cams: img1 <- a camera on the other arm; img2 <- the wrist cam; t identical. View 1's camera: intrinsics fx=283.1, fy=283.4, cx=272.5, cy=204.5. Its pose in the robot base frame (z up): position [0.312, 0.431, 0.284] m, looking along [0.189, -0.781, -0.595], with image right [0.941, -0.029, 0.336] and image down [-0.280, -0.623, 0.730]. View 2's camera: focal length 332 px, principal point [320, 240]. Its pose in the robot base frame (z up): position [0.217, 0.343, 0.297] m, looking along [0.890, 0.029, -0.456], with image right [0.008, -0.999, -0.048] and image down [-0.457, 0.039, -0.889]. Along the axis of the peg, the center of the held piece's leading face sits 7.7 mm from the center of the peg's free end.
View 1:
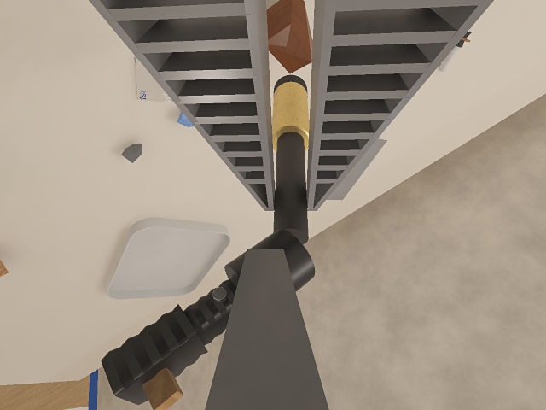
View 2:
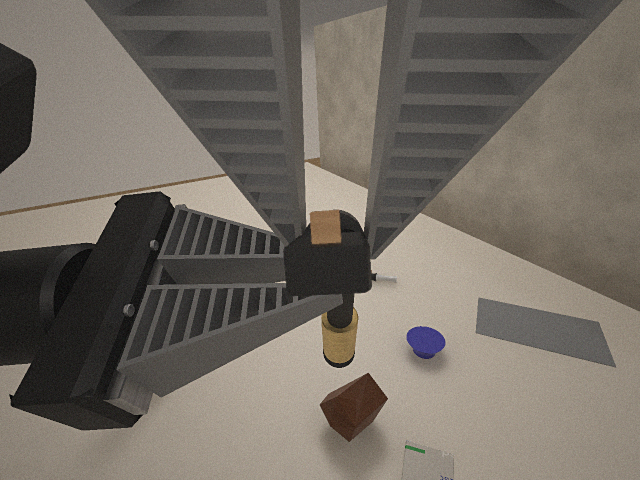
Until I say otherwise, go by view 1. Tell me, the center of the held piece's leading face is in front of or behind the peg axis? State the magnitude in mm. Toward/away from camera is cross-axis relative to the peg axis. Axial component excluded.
2.1 mm in front
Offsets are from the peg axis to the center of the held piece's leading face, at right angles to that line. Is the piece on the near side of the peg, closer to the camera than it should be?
Yes
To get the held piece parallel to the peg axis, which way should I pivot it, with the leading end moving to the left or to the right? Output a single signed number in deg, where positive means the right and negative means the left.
-48
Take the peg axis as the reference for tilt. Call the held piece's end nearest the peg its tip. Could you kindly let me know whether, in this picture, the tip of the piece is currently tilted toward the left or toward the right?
The tip is tilted toward the right.
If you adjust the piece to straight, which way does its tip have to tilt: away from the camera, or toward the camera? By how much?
Toward the camera, 7 degrees
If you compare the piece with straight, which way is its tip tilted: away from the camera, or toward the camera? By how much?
Away from the camera, 7 degrees
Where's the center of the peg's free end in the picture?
[290, 238]
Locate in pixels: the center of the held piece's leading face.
[294, 253]
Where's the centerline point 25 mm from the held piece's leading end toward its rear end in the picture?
[237, 296]
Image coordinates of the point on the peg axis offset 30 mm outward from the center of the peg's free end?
[290, 320]
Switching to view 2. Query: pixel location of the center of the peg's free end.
[341, 250]
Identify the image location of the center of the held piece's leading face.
[335, 236]
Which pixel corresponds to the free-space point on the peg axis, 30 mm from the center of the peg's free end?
[342, 195]
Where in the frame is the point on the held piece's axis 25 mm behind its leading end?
[333, 245]
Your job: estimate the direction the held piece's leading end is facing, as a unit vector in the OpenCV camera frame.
[0.08, -0.13, 0.99]
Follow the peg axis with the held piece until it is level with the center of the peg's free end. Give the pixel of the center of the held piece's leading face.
[335, 248]
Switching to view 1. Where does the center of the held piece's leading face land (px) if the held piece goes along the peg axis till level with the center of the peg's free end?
[294, 235]
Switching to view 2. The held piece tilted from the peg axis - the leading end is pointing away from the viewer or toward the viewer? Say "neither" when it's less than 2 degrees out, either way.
away
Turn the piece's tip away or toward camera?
toward
